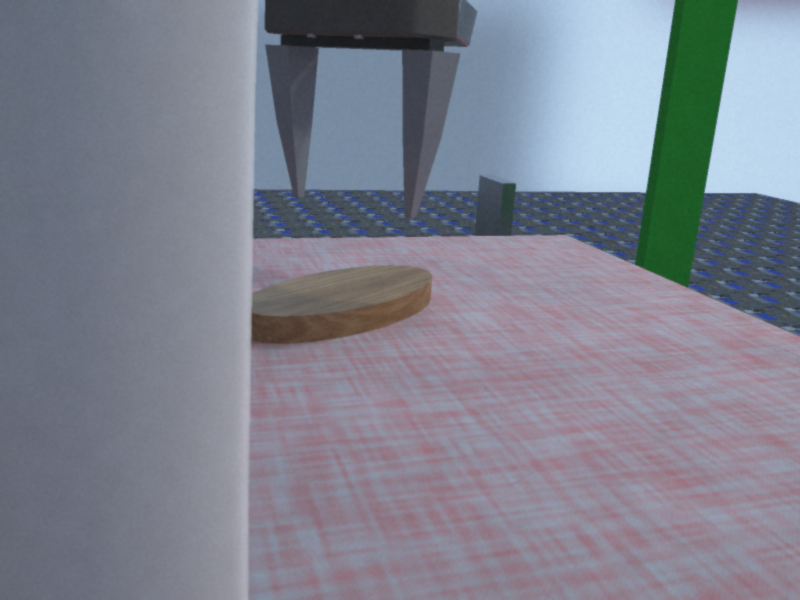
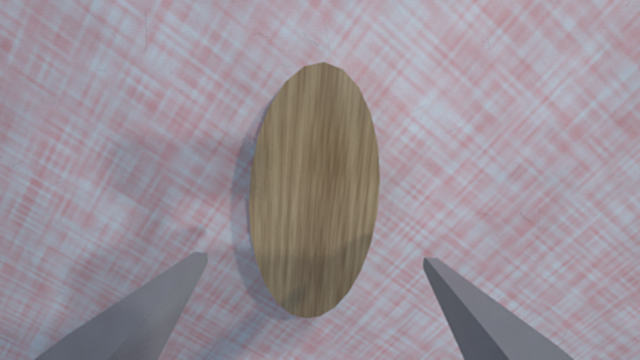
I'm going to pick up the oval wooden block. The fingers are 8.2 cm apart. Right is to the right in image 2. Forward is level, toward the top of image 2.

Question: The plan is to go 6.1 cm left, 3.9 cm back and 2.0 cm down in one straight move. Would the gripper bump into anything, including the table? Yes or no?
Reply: No
